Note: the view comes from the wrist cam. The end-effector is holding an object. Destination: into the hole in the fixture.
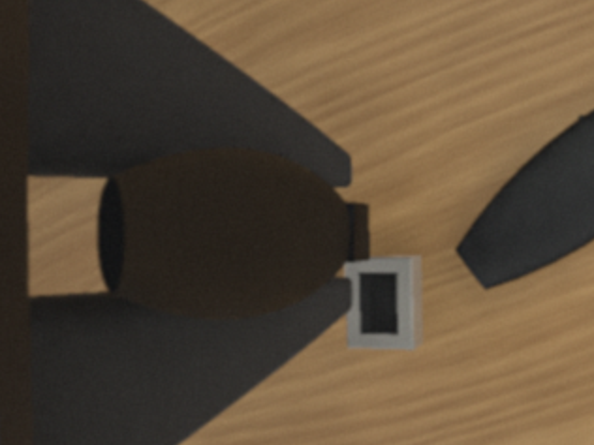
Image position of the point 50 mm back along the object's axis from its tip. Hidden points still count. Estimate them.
(200, 233)

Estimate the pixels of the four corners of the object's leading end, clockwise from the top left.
(341, 205), (369, 205), (370, 258), (341, 258)

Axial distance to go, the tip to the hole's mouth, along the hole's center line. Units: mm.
11 mm

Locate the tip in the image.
(355, 232)

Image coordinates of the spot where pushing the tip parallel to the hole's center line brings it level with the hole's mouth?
(374, 232)

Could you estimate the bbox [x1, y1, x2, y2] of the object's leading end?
[341, 205, 370, 258]

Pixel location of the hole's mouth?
(378, 303)

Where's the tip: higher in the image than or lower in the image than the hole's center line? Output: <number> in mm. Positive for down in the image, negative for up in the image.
-14

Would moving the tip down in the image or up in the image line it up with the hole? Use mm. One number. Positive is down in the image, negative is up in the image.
14
